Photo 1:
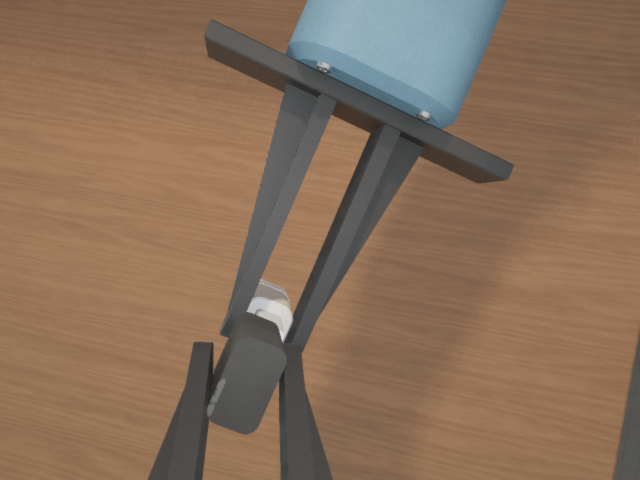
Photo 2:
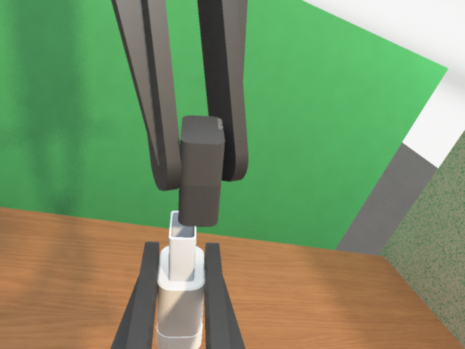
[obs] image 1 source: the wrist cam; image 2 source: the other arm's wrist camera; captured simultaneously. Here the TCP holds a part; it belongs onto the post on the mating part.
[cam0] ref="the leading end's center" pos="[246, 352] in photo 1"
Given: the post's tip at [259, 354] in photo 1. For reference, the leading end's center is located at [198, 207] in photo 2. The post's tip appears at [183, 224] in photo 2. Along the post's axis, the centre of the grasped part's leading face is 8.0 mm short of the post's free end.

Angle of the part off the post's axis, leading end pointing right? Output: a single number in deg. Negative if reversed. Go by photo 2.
-0.1
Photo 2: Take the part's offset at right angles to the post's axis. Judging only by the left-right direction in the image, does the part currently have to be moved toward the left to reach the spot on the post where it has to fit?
Yes
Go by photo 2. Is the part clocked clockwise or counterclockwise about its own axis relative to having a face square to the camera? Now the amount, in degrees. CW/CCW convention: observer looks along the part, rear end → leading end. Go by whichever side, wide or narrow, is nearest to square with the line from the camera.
Counterclockwise, 2.0 deg
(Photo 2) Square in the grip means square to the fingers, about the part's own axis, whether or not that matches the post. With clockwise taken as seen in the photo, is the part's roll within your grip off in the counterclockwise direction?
No
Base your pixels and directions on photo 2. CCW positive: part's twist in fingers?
-21.1°
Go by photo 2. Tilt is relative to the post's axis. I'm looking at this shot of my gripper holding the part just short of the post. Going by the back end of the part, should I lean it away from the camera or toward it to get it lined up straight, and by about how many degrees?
Away from the camera, 3.1°
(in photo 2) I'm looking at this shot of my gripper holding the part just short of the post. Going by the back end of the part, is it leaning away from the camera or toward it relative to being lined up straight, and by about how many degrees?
Toward the camera, 3.1°
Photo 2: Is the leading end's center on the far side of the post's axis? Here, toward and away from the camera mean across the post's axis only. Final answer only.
No
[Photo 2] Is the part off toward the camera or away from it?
toward
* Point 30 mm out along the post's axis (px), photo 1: [260, 392]
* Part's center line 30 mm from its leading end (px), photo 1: [246, 385]
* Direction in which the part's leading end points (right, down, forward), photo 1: [-0.13, -0.07, 0.99]
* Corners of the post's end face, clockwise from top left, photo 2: [171, 210], [195, 211], [196, 239], [168, 239]
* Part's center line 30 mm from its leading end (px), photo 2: [202, 128]
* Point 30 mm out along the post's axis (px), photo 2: [185, 147]
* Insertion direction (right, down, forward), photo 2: [-0.08, 0.90, 0.43]
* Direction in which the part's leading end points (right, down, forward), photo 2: [-0.09, 0.87, 0.48]
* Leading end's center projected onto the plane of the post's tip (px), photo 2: [196, 227]
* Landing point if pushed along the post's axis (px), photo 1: [246, 344]
